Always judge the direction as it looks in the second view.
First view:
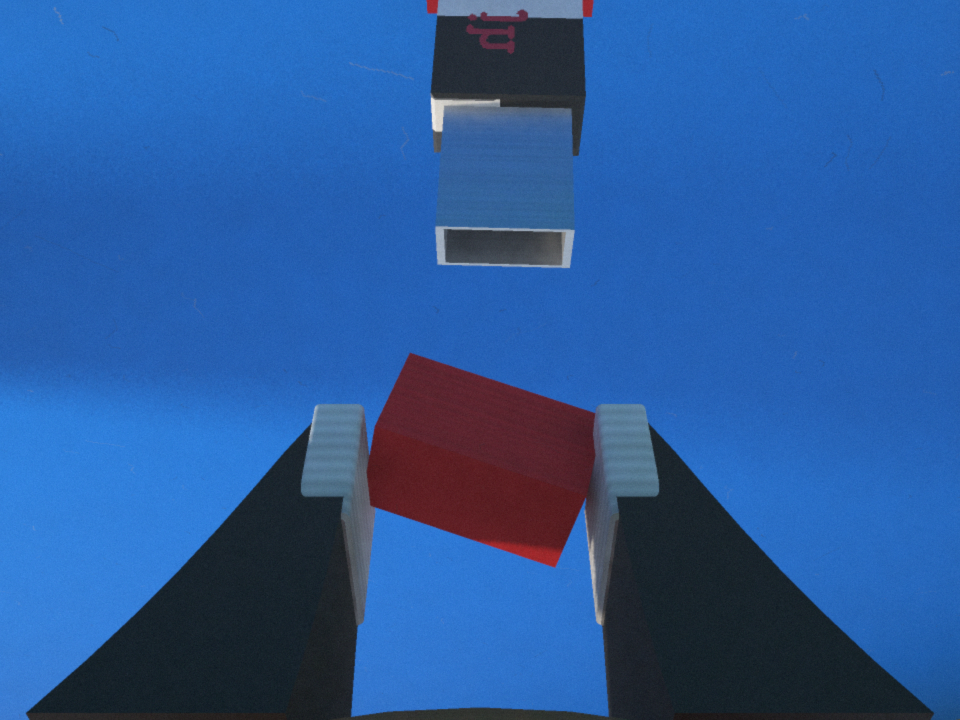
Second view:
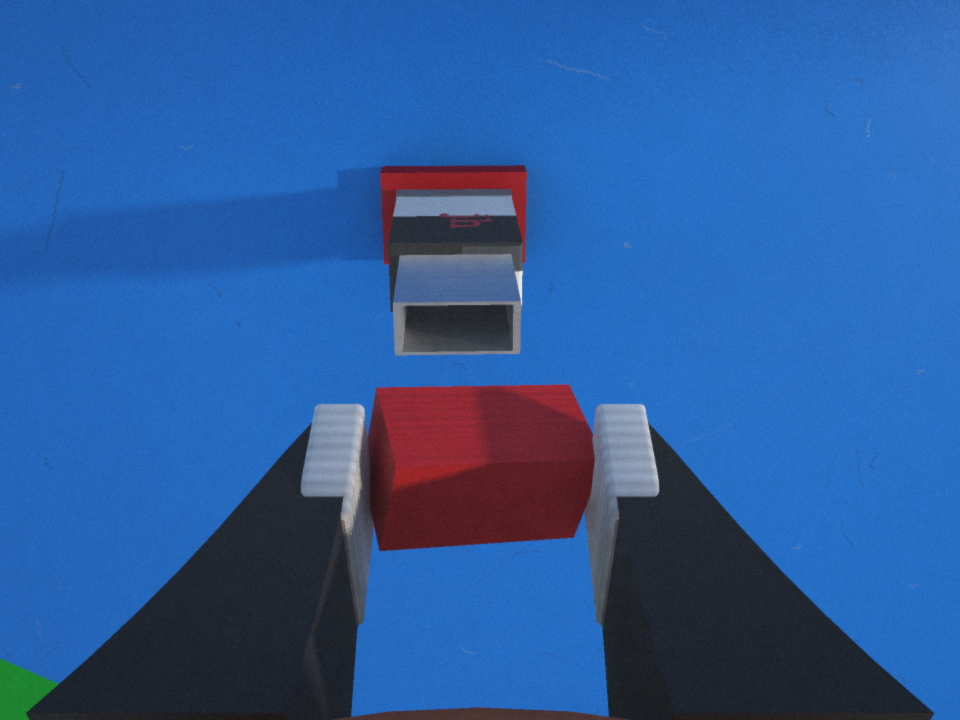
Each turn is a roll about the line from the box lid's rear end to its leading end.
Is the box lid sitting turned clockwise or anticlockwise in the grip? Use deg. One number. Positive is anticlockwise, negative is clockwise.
-12
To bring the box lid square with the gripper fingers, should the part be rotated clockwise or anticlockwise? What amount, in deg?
anticlockwise, 12°
